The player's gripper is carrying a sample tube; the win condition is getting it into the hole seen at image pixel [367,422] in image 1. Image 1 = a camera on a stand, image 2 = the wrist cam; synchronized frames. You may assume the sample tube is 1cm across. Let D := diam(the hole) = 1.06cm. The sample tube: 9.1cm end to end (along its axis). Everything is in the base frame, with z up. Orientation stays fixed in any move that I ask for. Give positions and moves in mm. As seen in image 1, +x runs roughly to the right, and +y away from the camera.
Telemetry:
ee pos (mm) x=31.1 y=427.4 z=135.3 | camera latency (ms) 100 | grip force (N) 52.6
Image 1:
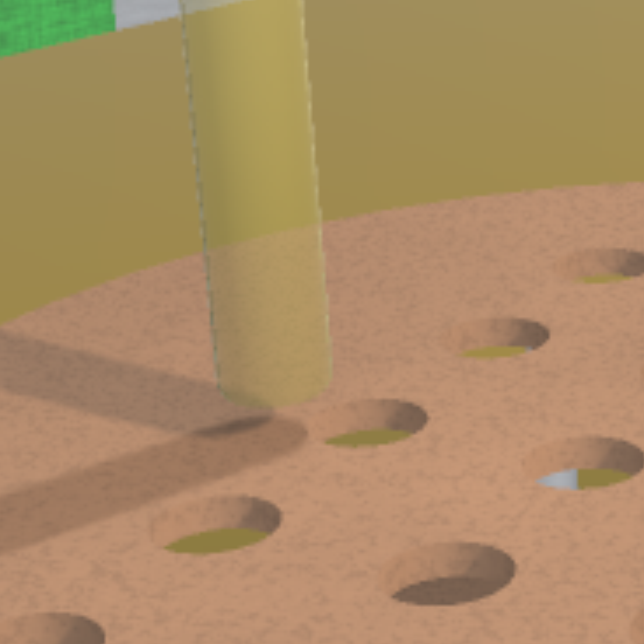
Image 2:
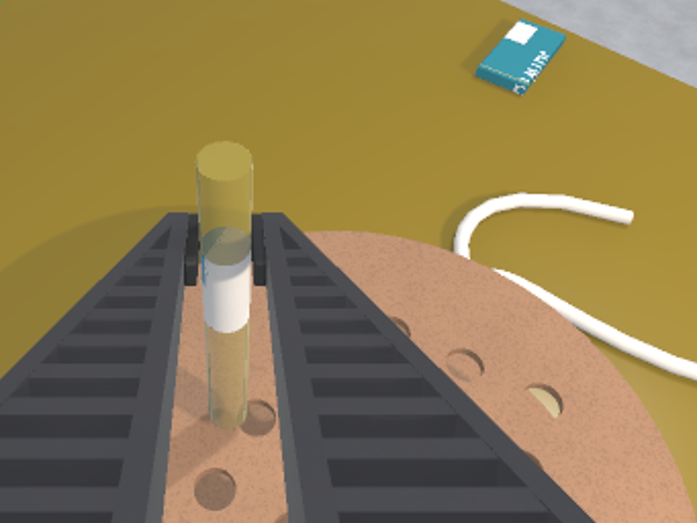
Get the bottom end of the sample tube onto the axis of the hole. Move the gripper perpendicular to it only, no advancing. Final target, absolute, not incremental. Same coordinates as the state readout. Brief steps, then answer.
Now at x=31.1 y=427.4 z=135.3
Move by x=7.6 y=0.1 z=0.0
x: 31.1 + 7.6 = 38.7
y: 427.4 + 0.1 = 427.5
z: 135.3 + 0.0 = 135.3
=> x=38.7 y=427.5 z=135.3
